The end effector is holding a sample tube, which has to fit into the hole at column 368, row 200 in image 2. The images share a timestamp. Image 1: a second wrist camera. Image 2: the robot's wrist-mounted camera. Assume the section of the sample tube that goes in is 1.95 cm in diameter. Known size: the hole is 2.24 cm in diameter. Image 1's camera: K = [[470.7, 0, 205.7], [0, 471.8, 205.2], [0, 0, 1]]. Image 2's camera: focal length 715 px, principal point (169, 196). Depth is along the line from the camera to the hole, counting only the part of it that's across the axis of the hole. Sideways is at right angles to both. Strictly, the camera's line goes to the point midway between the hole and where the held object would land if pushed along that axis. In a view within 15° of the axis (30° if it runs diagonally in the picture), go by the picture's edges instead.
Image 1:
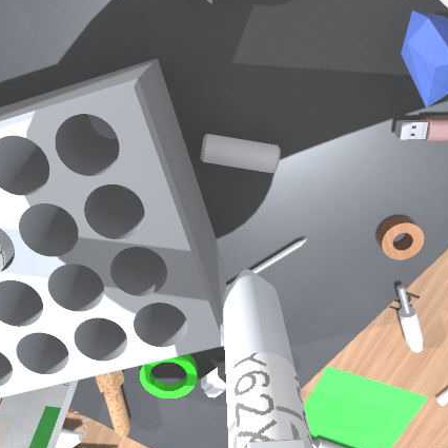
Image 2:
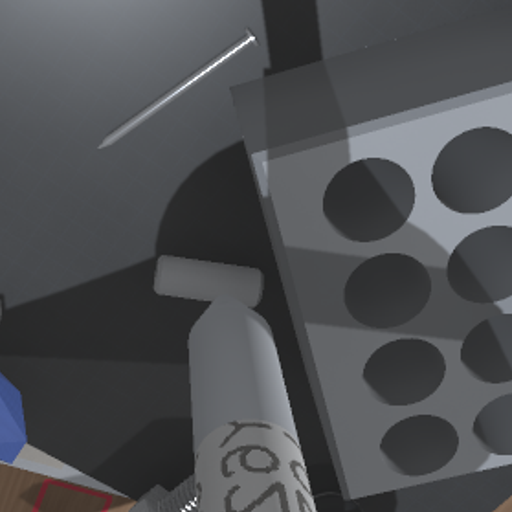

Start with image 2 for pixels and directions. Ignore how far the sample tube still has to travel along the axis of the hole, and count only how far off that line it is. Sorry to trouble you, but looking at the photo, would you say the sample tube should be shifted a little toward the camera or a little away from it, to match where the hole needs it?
toward

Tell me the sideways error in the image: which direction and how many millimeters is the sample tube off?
Left, 41.7 mm

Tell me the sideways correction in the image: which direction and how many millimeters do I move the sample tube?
Right, 41.7 mm
